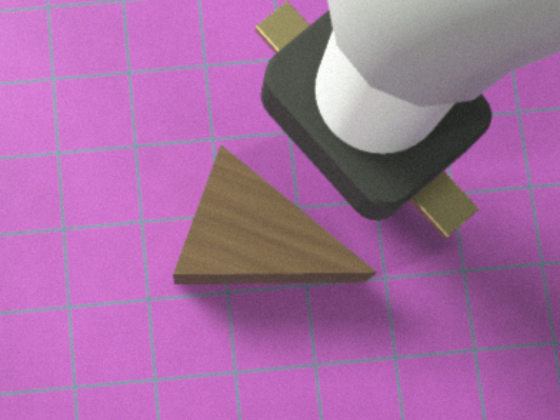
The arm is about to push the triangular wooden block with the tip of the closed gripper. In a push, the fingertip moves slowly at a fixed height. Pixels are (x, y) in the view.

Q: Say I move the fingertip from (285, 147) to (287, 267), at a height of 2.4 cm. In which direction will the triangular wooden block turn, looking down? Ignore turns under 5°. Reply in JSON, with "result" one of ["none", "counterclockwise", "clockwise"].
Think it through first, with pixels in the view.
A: In the view, it goes mostly down.
The center of mass is at (254, 236).
The push's line passes right of the center of mass.
Pushing down, right of the center of mass, turns it clockwise.
Answer: {"result": "clockwise"}
